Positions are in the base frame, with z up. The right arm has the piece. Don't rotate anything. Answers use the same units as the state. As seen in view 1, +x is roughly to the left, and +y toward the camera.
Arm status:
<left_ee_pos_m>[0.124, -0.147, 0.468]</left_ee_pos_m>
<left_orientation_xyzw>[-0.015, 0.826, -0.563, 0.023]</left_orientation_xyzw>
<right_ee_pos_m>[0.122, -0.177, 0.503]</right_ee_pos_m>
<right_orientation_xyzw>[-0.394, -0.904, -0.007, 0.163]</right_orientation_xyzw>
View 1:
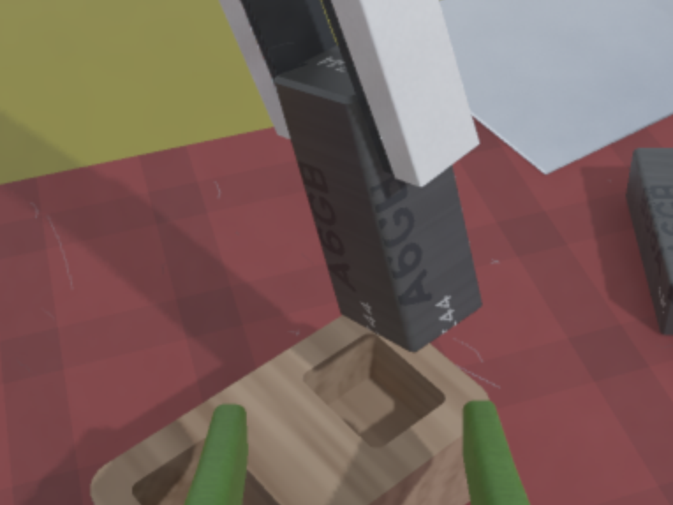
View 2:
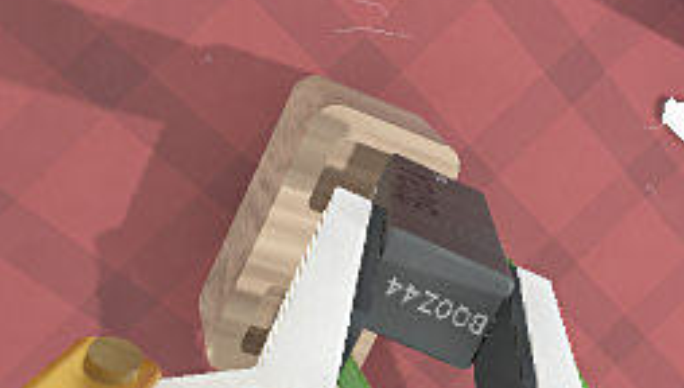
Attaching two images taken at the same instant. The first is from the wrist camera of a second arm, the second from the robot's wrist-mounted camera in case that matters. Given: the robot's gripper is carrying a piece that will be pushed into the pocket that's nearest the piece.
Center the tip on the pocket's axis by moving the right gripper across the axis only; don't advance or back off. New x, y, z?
[0.129, -0.177, 0.503]

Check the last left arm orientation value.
[-0.015, 0.826, -0.563, 0.023]
